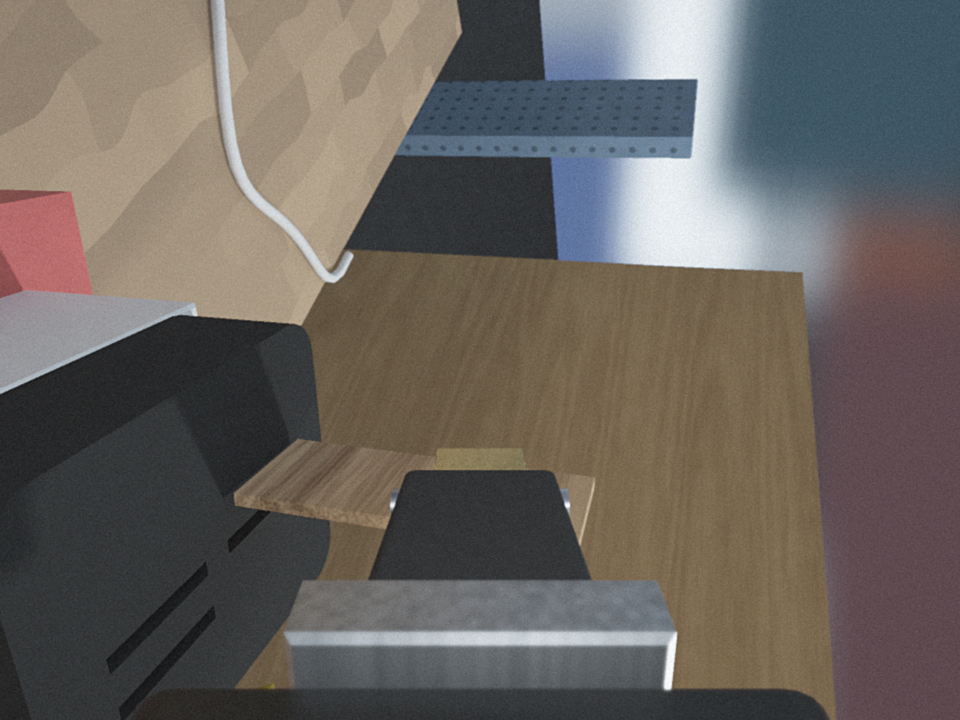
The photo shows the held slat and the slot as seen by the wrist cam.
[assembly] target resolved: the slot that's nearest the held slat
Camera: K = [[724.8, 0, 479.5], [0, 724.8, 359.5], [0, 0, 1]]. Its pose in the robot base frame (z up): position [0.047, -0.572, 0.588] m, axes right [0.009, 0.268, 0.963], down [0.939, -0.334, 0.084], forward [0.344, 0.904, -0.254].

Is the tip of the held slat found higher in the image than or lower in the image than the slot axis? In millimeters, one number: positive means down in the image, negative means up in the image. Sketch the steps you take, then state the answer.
Tip at (267, 469), slot at (263, 512)
Gap along the axis ≈ 1.9 mm
Pushed straight in, it lands at (260, 468)
Its miss has a component of 42.9 px up in the image
Scale that way ≈ 4.41 px/mm
Offset = 42.9 / 4.41 = 9.7 mm
So: -9.7
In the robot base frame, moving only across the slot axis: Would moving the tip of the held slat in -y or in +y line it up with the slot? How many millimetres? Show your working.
Move down in the image ≈ 9.7 mm, along [0.83, -0.56, 0.00]
Move away from the camera ≈ 5.2 mm, along [0.56, 0.83, 0.00]
y: 9.7 × -0.56 + 5.2 × 0.83 = -1.1 mm
So: -y, 1.1 mm
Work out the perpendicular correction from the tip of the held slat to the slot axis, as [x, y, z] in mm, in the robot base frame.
[11.0, -1.1, 0.0]
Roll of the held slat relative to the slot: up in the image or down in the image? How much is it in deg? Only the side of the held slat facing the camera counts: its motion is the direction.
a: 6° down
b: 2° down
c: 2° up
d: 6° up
c
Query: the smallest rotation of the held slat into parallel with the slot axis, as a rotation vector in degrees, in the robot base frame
[0, -1, 0]
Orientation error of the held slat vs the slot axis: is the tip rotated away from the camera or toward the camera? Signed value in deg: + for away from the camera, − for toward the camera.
-1
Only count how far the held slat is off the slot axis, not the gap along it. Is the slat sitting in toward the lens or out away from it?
in
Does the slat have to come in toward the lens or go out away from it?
out
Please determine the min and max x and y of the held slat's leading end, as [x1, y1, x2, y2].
[232, 438, 297, 505]
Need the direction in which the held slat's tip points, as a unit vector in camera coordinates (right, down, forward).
[-0.97, -0.09, 0.24]
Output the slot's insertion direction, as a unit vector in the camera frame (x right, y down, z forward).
[-0.96, -0.08, 0.25]
